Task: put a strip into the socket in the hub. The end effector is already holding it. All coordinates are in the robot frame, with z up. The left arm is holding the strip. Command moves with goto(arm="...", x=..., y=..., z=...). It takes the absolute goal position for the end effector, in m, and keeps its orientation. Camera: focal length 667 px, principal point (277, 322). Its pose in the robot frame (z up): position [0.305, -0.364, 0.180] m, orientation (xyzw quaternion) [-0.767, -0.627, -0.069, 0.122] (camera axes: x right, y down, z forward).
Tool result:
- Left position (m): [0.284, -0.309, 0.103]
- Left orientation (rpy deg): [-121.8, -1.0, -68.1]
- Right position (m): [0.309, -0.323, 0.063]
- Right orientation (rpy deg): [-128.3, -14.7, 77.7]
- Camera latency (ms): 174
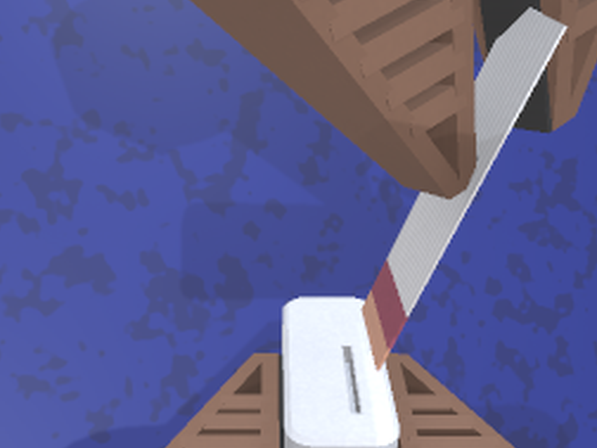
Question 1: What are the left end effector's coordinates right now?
[0.284, -0.309, 0.103]
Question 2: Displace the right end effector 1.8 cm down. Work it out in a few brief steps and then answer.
Now at [0.309, -0.323, 0.063]
Move by [0.000, 0.000, -0.018]
x: 0.309 + 0.000 = 0.309
y: -0.323 + 0.000 = -0.323
z: 0.063 - 0.018 = 0.045
Answer: goto(arm="right", x=0.309, y=-0.323, z=0.045)
